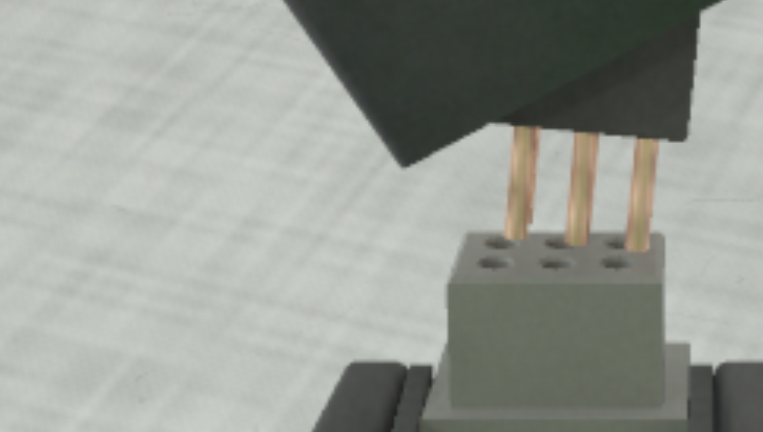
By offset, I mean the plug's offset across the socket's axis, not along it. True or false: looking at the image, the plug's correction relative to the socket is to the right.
False
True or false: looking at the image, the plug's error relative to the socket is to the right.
True
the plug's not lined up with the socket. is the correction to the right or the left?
to the left
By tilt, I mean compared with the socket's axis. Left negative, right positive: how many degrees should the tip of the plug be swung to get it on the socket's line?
6°
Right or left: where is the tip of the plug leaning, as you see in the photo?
left
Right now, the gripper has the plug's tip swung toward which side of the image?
Left
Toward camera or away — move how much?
1 mm toward the camera.
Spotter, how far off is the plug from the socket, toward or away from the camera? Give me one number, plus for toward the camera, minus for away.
-1 mm
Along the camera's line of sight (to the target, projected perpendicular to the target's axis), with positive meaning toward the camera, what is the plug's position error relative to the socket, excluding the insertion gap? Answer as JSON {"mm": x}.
{"mm": -1}
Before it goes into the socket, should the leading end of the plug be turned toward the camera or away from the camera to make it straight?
away
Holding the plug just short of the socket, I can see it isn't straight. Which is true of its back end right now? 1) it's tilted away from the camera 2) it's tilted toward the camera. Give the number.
1
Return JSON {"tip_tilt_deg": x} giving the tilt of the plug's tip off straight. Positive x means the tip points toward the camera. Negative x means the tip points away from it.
{"tip_tilt_deg": 4}
